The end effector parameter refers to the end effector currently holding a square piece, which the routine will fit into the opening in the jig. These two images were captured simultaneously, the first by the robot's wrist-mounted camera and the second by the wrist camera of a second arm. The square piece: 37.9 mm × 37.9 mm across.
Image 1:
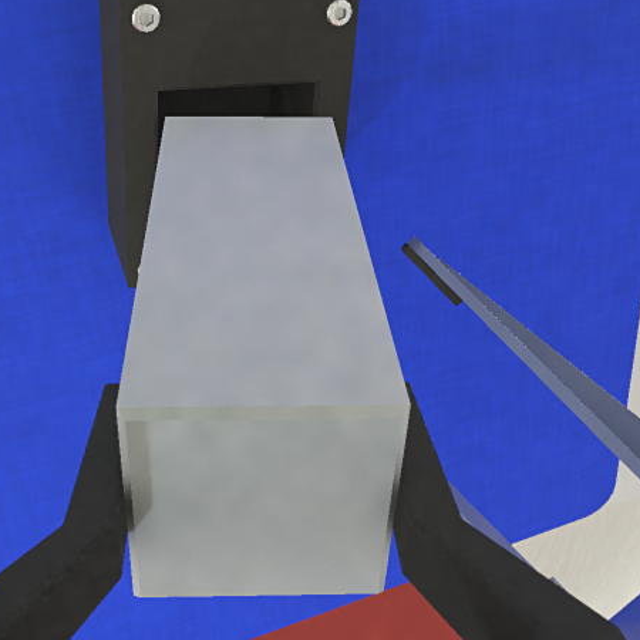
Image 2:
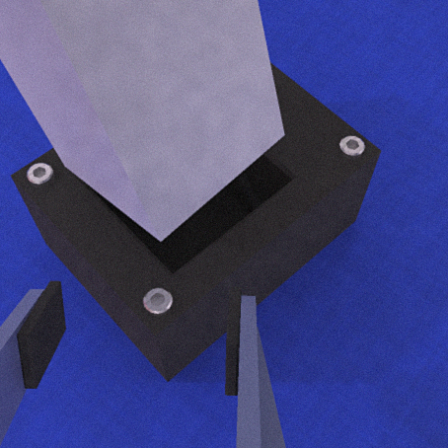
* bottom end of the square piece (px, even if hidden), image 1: (248, 187)
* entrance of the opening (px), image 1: (237, 163)
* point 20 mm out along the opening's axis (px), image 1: (261, 197)
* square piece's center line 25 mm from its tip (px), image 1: (250, 243)
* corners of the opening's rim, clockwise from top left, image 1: (158, 92), (316, 83), (305, 225), (160, 241)
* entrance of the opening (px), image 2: (182, 172)
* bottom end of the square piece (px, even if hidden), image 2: (172, 154)
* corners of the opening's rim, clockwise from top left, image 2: (71, 167), (190, 88), (293, 177), (172, 272)
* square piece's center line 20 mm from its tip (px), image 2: (145, 87)
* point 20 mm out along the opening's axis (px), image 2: (177, 120)
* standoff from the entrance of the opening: 10 mm
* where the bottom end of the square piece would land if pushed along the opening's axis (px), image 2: (175, 177)
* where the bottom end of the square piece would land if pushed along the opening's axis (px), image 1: (237, 172)
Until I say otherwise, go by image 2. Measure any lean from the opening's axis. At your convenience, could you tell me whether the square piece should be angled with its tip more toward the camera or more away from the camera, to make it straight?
Away
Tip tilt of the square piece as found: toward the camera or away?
As found, the tip is tilted 11° toward the camera.
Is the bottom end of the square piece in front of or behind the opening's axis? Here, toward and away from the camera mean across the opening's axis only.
in front
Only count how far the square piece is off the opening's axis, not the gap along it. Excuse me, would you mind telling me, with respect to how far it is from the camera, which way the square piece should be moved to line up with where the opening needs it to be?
Farther from the camera
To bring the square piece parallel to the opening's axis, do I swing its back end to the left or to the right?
right
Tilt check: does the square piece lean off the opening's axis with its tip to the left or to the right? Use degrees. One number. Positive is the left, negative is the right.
-12
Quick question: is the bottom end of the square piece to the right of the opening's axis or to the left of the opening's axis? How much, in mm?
2 mm left
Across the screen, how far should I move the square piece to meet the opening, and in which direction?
2 mm to the right
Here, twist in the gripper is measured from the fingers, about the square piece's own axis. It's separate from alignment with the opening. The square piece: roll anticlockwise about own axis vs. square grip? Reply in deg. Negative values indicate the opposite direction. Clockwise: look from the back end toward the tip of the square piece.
0
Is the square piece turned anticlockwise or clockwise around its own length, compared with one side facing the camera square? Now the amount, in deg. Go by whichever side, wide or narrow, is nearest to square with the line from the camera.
25° anticlockwise
